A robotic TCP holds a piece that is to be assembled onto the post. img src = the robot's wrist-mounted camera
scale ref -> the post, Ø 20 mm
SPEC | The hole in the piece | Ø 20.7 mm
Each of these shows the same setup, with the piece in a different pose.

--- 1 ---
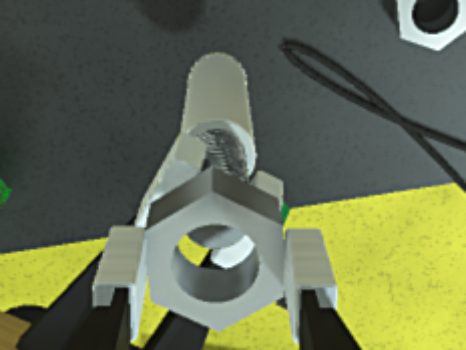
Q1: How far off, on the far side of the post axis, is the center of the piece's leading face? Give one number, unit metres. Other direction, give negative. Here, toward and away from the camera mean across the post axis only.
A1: 0.000
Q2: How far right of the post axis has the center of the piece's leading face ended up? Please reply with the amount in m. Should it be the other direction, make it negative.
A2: 0.000
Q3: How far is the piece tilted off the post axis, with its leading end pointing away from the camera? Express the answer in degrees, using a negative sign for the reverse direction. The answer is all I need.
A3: 0
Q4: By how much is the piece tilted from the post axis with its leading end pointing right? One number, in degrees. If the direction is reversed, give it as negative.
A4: 0
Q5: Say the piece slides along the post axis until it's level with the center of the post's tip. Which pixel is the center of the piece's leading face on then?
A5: [215, 217]
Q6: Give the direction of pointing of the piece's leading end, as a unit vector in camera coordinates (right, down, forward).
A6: [0.01, -0.40, 0.92]

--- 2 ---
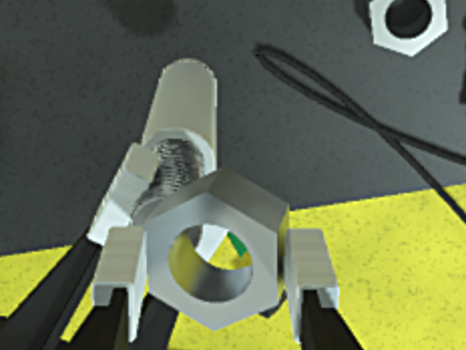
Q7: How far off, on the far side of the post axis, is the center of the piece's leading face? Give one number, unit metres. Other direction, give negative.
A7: -0.003
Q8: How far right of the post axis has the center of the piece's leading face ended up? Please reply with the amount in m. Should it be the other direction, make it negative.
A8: 0.016
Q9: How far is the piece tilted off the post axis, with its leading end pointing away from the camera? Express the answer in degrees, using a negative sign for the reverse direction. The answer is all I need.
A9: -2
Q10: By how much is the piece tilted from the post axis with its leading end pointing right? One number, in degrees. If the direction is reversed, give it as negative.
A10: 14
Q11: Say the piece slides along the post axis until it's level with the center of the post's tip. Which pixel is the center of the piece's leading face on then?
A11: [227, 225]
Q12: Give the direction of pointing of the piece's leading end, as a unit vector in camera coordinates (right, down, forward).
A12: [0.26, -0.40, 0.88]

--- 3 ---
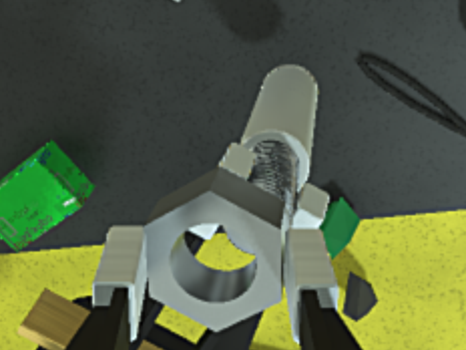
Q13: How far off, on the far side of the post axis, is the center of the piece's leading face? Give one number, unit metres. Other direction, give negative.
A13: -0.004
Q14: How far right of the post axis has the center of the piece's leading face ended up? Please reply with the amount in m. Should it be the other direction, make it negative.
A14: -0.008
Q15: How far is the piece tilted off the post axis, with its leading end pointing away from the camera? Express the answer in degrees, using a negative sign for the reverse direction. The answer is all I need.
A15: 0
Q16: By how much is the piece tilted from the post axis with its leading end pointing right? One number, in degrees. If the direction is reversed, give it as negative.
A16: 0
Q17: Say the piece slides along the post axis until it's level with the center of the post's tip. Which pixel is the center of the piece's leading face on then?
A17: [233, 203]
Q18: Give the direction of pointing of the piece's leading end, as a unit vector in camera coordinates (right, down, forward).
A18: [0.16, -0.39, 0.91]

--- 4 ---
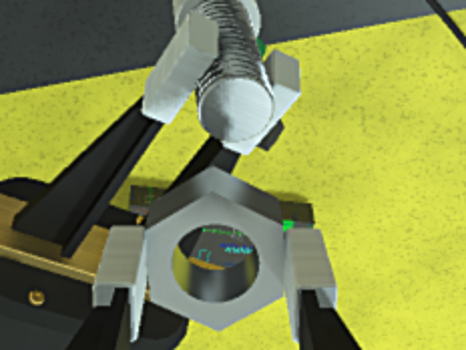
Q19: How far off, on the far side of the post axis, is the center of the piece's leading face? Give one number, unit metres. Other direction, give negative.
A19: 0.025
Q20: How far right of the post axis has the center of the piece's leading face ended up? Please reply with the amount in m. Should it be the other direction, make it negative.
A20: -0.010
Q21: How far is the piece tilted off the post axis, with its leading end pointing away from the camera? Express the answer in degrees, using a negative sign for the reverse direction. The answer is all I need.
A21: 16
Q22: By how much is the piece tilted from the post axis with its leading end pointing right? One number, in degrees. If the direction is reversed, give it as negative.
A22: 3
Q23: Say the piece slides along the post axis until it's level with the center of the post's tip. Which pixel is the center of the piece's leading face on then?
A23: [210, 195]
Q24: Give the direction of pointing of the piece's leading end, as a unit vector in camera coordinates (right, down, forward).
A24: [0.01, -0.40, 0.92]

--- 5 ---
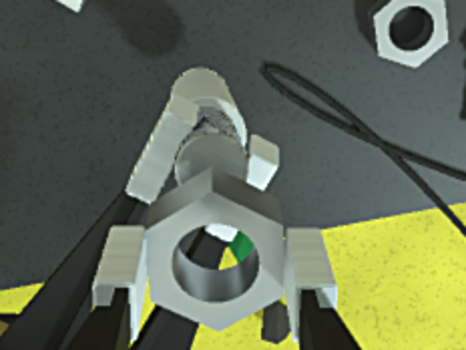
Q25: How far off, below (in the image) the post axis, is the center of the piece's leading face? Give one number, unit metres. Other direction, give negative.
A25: 0.015
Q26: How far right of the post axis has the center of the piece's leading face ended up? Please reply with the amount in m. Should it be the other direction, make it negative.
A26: 0.001
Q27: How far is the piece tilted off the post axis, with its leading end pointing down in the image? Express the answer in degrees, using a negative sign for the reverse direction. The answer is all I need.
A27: -8
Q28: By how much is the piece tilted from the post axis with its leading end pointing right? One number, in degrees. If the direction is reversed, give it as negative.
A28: 3
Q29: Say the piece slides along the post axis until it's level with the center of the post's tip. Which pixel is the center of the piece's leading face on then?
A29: [214, 225]
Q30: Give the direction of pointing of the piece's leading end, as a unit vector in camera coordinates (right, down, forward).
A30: [0.01, -0.40, 0.92]

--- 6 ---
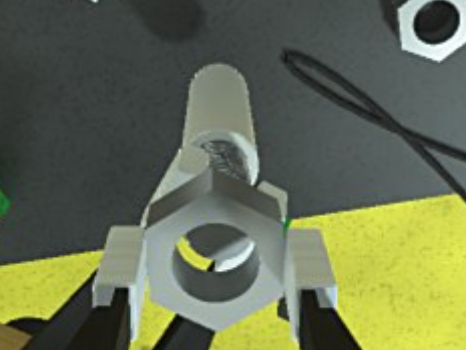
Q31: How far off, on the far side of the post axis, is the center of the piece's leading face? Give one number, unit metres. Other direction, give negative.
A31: -0.001
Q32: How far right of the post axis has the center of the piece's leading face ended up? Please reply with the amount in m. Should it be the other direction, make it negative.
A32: -0.001
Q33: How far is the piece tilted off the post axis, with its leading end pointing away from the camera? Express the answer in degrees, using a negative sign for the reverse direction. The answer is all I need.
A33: 1
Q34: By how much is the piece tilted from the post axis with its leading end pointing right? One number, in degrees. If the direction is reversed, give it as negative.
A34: 0
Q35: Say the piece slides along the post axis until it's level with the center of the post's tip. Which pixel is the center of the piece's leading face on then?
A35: [215, 223]
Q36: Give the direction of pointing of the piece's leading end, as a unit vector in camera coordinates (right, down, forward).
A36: [0.00, -0.37, 0.93]
